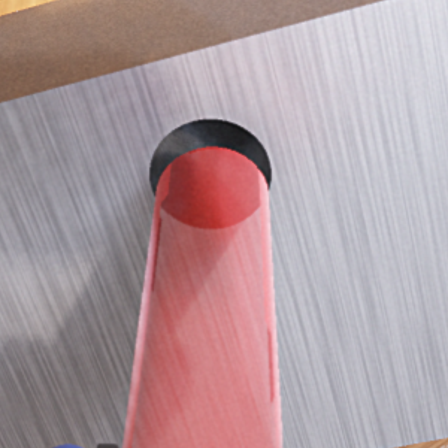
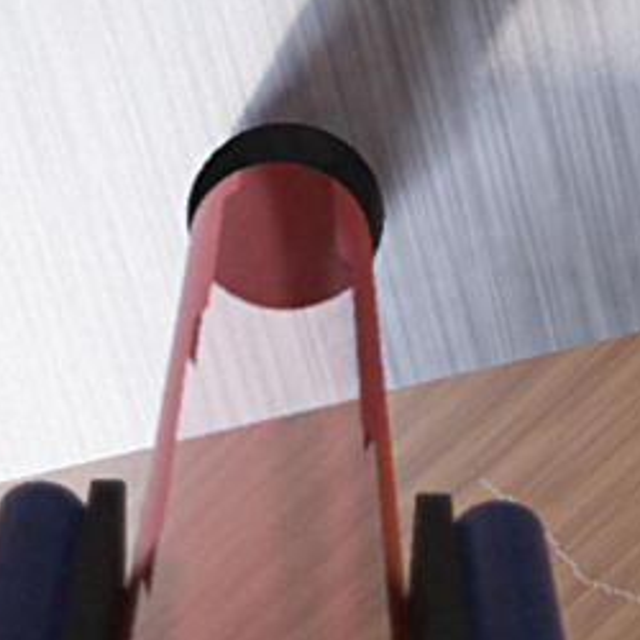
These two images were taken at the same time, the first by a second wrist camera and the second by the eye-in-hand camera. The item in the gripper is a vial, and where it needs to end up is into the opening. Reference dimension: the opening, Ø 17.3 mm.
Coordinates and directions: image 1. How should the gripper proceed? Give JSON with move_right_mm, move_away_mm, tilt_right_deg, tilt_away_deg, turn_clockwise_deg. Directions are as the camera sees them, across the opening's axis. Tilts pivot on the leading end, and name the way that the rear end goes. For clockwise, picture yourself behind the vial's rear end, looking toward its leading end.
{"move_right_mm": -0.4, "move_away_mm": 0.2, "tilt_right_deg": 0, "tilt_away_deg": 0, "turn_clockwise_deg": 0}
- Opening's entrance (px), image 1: [210, 175]
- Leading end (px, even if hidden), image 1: [212, 195]
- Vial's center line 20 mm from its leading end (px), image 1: [209, 271]
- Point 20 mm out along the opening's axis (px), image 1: [207, 247]
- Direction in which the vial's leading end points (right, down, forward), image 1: [0.05, -0.55, 0.83]
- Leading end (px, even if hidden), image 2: [279, 245]
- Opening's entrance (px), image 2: [284, 218]
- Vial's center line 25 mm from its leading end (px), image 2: [275, 364]
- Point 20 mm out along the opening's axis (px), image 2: [282, 302]
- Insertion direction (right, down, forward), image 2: [0.05, -0.34, 0.94]
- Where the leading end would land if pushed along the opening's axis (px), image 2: [280, 220]
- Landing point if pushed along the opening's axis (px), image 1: [212, 174]
